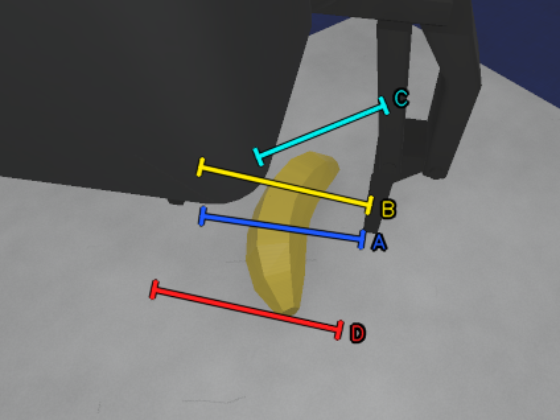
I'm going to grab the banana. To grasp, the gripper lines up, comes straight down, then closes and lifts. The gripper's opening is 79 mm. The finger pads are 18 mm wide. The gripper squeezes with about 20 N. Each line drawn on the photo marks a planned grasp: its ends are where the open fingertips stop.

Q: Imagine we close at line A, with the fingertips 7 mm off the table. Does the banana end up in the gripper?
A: Yes.
